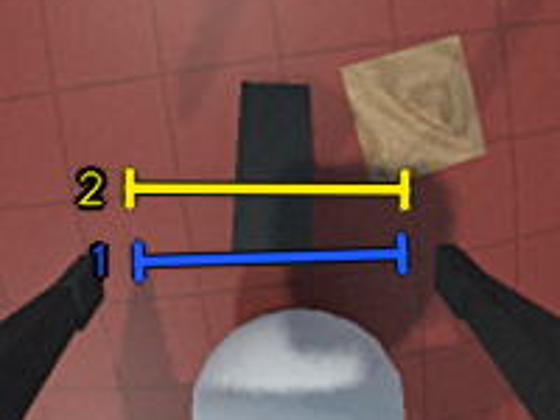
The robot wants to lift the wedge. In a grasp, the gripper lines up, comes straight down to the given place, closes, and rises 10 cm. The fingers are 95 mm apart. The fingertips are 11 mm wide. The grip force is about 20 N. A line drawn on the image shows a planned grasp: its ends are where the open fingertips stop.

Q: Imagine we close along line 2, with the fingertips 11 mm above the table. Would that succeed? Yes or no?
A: Yes
